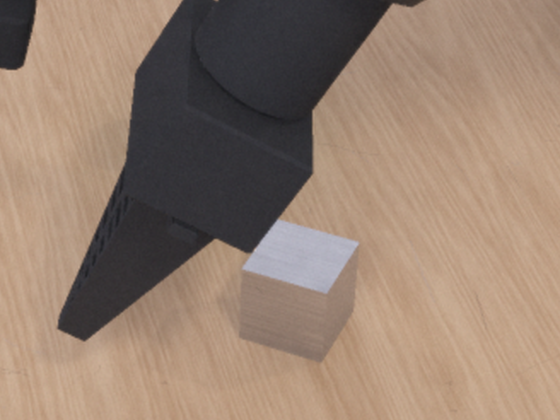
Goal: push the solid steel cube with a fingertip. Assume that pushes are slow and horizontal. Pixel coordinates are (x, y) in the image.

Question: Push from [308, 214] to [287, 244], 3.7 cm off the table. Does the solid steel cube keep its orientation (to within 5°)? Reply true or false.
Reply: false
